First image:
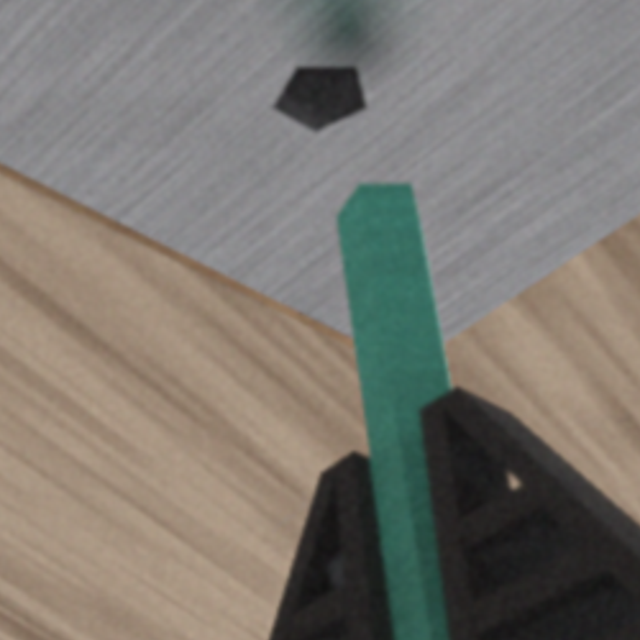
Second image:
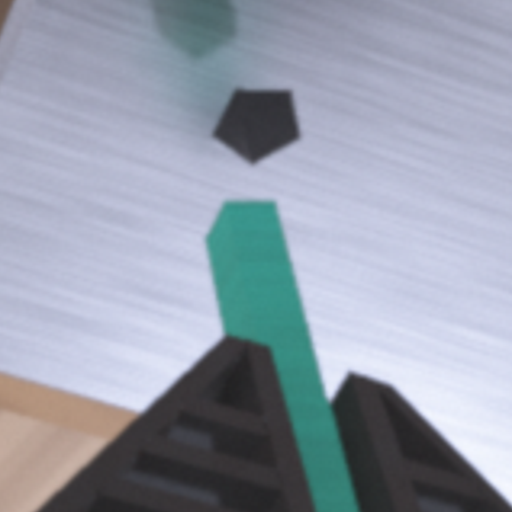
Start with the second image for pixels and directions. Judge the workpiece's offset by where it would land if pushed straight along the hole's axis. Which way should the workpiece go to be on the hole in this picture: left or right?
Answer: right
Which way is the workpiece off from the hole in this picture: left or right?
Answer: left
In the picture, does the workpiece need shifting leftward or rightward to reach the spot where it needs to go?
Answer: It needs shifting rightward.
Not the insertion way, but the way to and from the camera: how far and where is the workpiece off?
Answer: 4.4 mm too far from the camera
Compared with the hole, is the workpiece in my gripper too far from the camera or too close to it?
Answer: It's too far from the camera.
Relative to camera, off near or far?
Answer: Far
